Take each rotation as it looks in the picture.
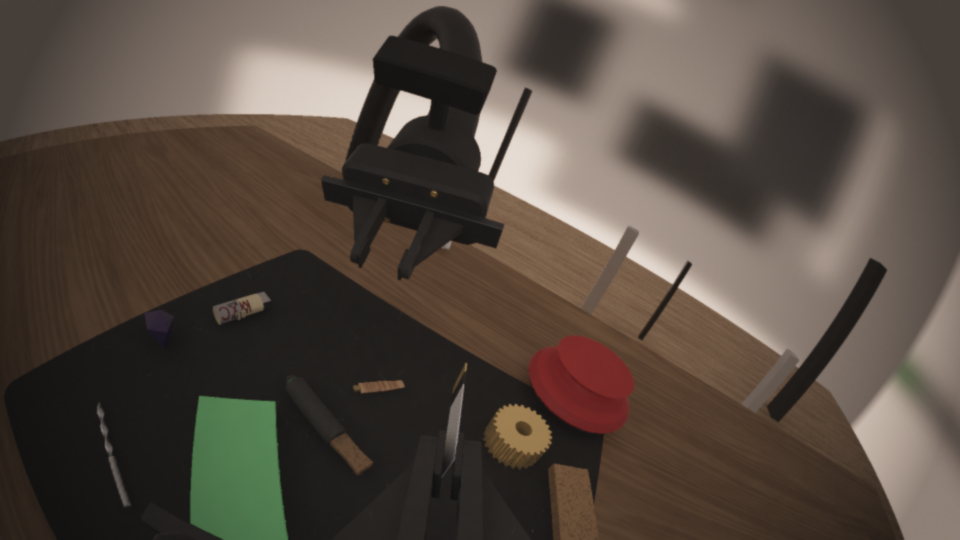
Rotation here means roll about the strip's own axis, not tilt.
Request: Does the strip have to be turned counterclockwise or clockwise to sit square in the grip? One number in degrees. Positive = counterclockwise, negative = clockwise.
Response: 15

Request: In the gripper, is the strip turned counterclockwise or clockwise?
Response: clockwise
